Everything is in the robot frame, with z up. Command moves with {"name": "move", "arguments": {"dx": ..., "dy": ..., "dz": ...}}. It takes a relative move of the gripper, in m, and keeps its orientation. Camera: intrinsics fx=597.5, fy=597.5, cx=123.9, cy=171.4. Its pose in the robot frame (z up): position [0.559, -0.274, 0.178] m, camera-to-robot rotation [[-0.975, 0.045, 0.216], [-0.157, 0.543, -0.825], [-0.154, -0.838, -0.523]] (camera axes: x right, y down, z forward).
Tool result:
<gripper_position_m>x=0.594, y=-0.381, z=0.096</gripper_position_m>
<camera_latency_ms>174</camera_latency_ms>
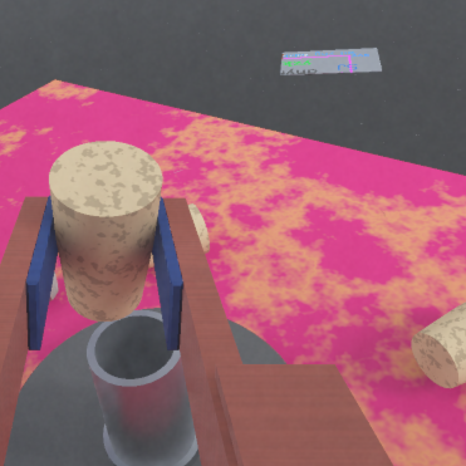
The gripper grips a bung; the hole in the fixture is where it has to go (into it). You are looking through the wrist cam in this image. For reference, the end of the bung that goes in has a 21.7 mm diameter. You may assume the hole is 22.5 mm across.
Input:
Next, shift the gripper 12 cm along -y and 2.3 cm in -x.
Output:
{"name": "move", "arguments": {"dx": -0.023, "dy": -0.120, "dz": 0.000}}
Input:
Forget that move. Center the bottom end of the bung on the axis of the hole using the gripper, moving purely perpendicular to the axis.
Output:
{"name": "move", "arguments": {"dx": -0.002, "dy": -0.007, "dz": 0.000}}
